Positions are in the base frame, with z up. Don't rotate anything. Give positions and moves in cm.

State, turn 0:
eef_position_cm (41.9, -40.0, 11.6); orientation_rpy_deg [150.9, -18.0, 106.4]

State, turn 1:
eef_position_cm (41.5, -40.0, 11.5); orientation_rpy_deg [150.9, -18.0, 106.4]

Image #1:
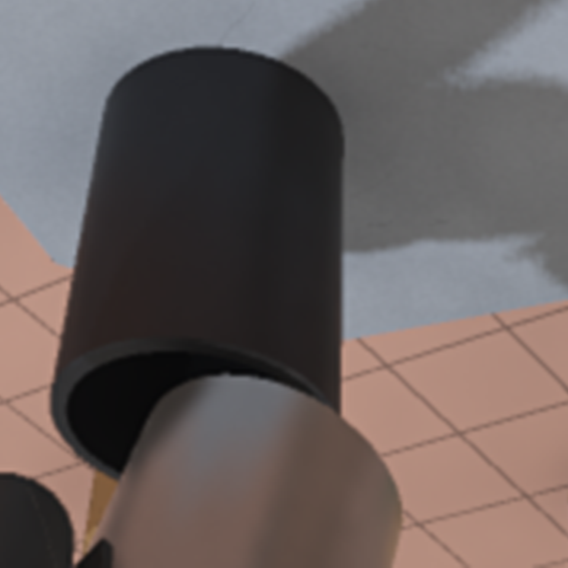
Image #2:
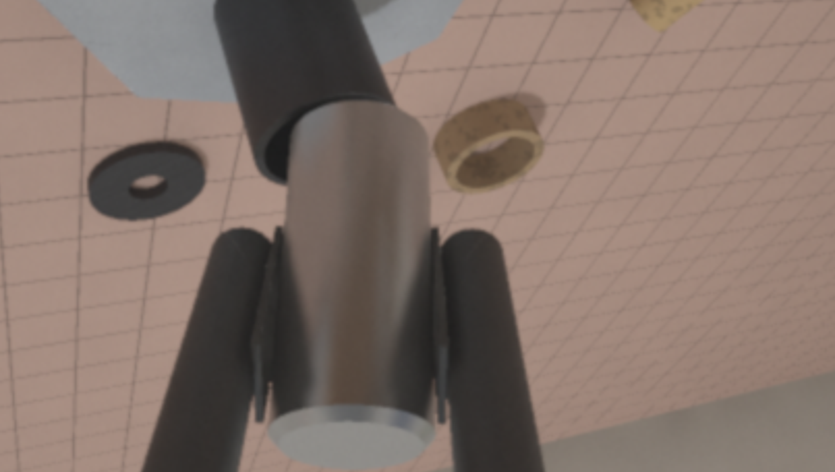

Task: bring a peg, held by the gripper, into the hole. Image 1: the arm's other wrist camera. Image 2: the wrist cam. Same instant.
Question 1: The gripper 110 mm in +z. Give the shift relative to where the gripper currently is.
(0.0, 0.0, 11.0)

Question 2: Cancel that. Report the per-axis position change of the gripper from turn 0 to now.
(-0.4, 0.0, -0.1)

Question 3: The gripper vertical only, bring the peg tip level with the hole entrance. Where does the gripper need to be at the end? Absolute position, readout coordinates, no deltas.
(41.5, -40.0, 11.0)
